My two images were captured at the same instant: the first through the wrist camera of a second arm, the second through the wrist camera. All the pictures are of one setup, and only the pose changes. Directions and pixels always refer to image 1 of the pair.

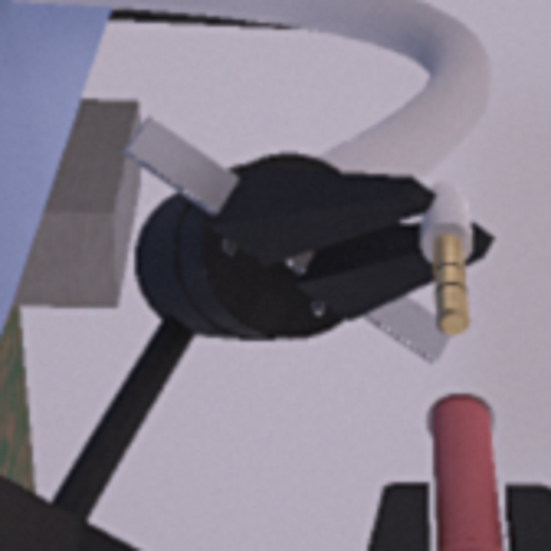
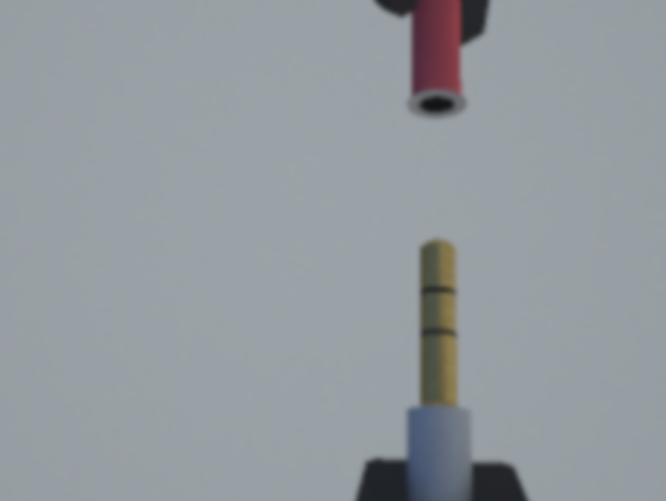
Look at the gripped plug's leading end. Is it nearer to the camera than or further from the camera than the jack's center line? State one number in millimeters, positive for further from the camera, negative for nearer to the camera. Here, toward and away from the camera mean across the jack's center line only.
0.0

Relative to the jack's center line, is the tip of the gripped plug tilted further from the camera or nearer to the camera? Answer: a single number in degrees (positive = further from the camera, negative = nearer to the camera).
0

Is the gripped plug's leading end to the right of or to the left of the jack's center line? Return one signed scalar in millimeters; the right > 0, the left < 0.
0.0

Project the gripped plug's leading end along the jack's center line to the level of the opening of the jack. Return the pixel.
(460, 421)

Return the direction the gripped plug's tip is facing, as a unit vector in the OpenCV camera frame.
[-0.05, 0.48, -0.88]

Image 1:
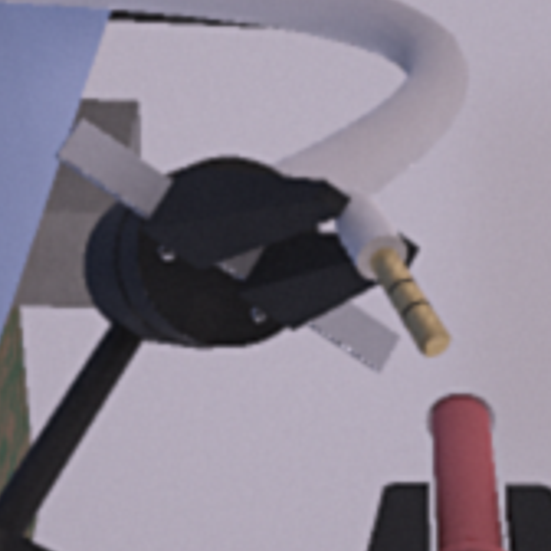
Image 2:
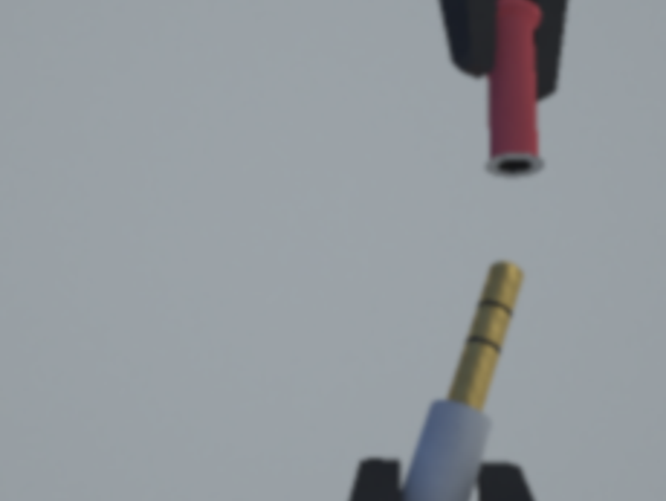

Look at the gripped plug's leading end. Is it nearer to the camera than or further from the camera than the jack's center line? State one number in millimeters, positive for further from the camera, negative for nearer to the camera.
0.2

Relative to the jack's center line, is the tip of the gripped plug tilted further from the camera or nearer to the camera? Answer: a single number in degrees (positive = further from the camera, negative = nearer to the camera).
6

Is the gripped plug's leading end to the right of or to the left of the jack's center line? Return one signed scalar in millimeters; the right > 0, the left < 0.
-3.3

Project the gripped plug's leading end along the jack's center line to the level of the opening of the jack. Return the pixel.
(440, 423)

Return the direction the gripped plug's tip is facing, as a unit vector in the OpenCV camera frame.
[0.30, 0.51, -0.80]

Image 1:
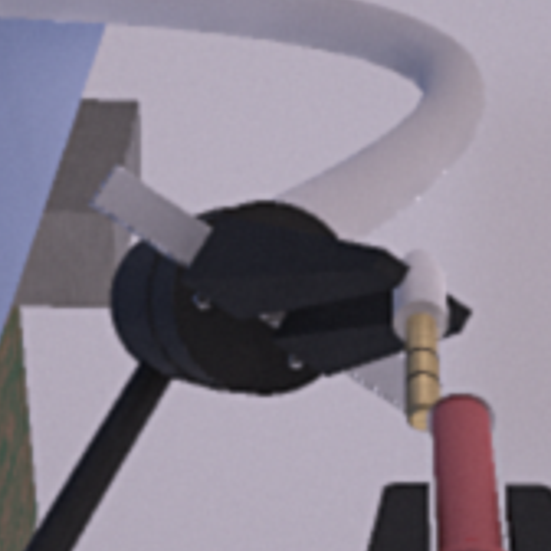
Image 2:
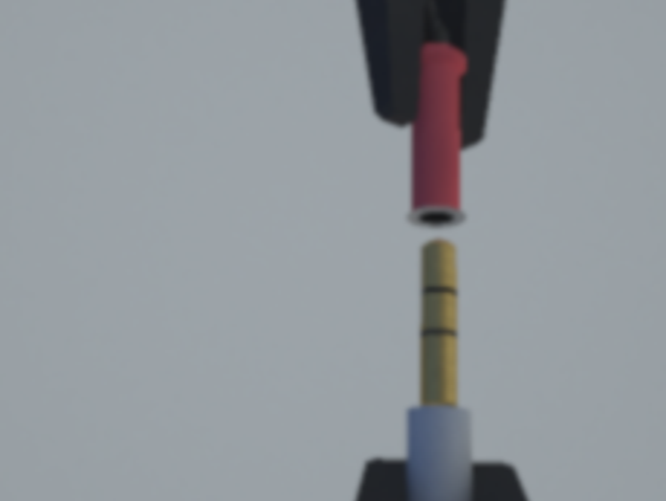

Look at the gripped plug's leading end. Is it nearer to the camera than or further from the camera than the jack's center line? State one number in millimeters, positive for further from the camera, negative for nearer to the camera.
6.5

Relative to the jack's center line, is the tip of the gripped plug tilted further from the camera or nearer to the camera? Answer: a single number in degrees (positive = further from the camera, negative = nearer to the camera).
0

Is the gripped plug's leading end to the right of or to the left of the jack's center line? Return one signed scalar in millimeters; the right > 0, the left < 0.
-6.1

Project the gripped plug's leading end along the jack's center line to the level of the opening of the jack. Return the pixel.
(425, 453)

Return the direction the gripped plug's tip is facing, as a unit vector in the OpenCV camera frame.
[-0.05, 0.48, -0.87]

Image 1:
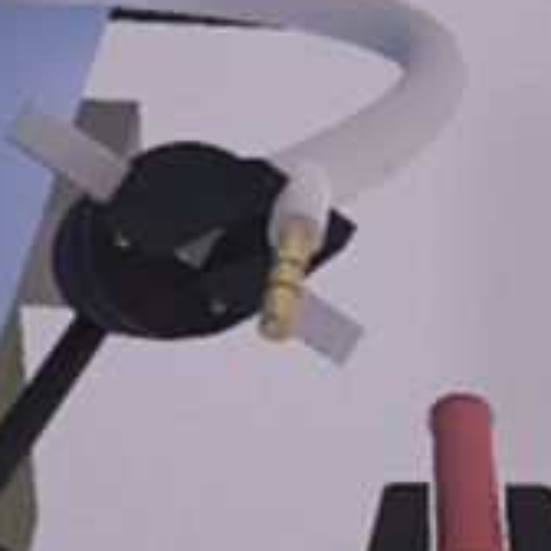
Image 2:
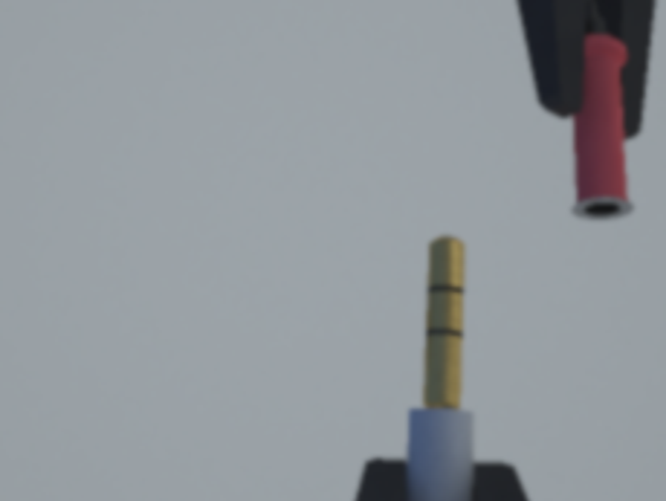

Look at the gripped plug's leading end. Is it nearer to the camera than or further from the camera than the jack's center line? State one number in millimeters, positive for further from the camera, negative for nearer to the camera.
-7.5

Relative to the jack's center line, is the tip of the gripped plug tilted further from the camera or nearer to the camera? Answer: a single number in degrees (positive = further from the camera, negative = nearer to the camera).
4

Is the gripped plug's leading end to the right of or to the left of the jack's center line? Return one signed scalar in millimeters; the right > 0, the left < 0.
-31.8

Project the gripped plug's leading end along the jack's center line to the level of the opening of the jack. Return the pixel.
(267, 373)

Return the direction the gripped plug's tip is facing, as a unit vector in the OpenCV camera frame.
[-0.08, 0.54, -0.84]
